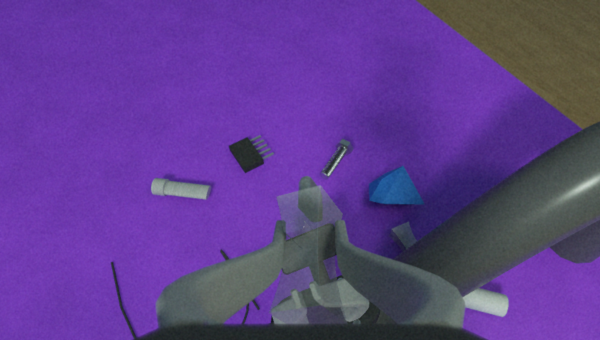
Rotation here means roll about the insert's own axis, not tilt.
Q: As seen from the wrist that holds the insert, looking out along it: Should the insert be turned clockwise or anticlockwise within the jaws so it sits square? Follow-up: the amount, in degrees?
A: Clockwise, 25°
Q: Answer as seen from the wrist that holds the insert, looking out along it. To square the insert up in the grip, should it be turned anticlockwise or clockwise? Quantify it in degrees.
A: Clockwise, 25°
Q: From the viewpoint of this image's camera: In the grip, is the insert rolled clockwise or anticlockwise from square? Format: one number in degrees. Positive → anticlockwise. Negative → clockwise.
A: 25
